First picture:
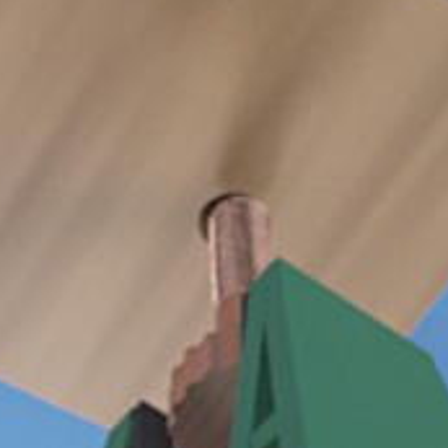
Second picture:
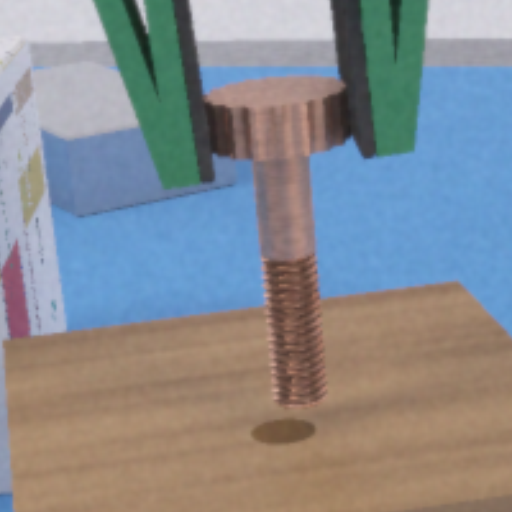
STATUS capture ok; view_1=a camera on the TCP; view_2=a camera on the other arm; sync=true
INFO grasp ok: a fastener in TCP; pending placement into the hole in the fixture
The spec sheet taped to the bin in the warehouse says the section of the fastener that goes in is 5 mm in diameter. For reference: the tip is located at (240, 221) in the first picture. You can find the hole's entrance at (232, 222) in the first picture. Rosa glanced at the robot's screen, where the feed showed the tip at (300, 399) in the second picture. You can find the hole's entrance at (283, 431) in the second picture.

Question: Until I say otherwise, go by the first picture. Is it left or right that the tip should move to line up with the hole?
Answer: left
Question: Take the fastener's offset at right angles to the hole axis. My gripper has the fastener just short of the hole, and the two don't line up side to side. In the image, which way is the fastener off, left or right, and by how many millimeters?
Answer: Right, 0.7 mm
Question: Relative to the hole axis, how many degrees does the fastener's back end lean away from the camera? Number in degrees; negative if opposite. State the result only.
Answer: 1
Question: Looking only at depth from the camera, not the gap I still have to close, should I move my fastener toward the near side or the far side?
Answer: Toward the far side.
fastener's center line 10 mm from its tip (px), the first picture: (244, 288)
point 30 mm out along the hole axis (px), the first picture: (243, 442)
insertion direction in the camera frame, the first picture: [-0.03, -0.57, 0.82]
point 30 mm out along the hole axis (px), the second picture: (255, 96)
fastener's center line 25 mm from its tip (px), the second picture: (277, 121)
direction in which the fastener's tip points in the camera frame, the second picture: [0.09, 0.92, 0.39]
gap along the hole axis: 2.7 mm
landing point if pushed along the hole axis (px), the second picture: (302, 426)
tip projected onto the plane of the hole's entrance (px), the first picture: (239, 204)
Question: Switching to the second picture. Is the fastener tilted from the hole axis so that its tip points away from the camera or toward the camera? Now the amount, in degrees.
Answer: away, 1 deg
